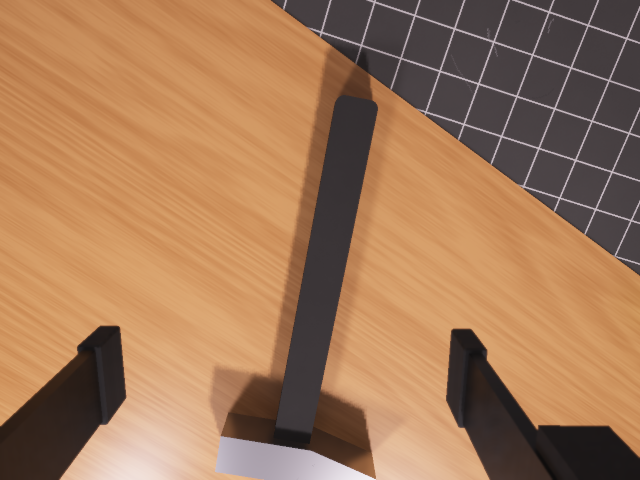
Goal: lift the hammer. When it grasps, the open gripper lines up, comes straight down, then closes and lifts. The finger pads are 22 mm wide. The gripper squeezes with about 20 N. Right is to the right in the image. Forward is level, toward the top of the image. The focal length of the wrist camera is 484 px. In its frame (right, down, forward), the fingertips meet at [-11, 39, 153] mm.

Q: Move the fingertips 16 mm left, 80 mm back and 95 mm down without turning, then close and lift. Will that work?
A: Yes

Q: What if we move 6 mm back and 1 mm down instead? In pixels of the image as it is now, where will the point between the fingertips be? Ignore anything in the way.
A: [286, 380]

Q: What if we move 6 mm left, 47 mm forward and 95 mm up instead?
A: [154, 383]

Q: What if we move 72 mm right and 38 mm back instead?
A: [503, 468]
